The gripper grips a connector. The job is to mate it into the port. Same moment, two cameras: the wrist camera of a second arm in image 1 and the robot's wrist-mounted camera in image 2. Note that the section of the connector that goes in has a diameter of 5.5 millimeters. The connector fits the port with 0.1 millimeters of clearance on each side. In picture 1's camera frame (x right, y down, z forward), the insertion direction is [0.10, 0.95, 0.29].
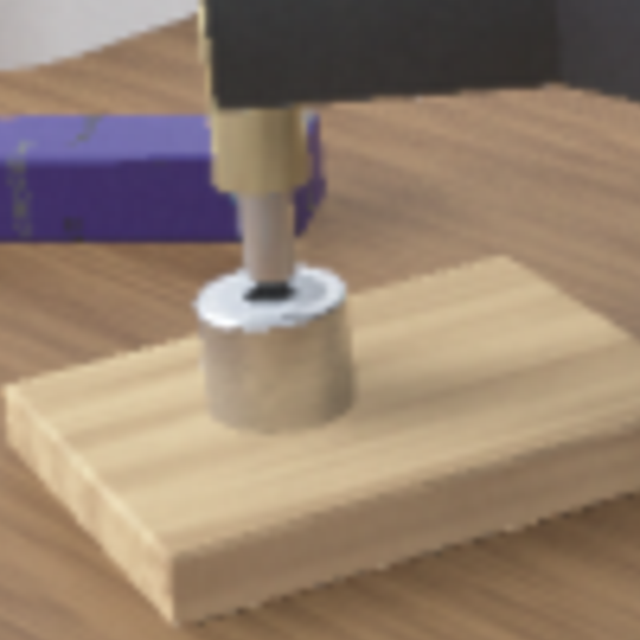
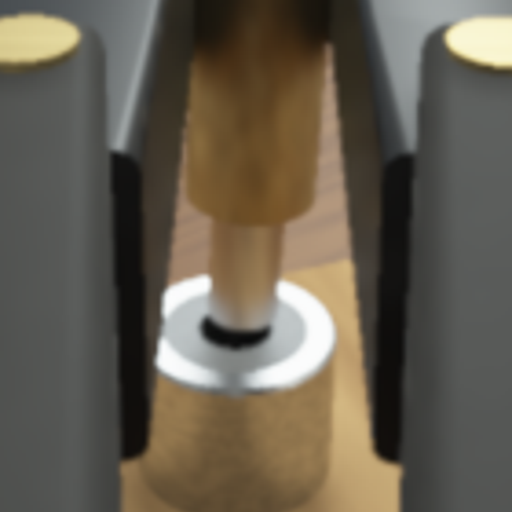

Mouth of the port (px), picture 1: [271, 294]
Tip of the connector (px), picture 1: [273, 280]
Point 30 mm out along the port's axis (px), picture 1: [243, 15]
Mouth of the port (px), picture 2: [235, 328]
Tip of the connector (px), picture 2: [242, 317]
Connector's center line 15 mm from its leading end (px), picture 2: [253, 144]
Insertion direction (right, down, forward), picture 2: [-0.01, 0.93, 0.38]
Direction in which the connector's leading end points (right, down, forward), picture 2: [-0.05, 0.92, 0.38]
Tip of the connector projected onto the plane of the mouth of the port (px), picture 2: [241, 331]
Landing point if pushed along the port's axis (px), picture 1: [274, 292]
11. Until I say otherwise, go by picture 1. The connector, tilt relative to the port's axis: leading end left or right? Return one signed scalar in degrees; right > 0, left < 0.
-0.1
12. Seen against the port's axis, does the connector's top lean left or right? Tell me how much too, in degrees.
Right, 0.1°
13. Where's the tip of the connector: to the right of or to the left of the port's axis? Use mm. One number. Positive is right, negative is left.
0.3
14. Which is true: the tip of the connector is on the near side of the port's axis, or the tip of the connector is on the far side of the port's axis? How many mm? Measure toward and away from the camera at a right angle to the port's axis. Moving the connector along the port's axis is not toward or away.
Far side, 0.5 mm
